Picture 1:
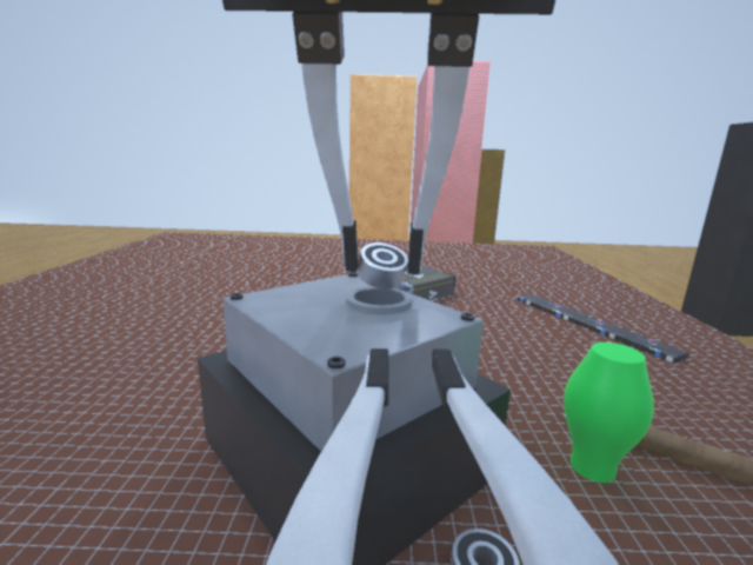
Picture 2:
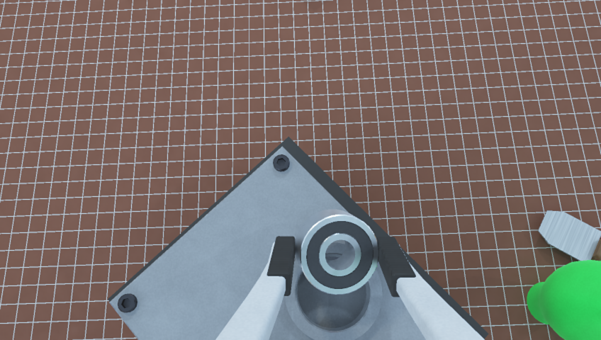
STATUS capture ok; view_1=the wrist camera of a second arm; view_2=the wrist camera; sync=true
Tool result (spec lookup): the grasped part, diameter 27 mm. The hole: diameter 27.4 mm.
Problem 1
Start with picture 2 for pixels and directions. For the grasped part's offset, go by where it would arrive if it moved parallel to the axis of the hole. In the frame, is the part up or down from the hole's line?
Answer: It's up from the line in the frame.
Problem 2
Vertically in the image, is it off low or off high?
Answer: High
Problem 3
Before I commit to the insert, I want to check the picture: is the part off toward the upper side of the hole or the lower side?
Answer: It's off toward the upper side in the picture.
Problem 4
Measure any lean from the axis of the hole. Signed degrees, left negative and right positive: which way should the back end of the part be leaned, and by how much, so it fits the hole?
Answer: -10°
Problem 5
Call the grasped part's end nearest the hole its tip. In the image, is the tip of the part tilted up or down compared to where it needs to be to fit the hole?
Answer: up
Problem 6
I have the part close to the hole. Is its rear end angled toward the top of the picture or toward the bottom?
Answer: Bottom
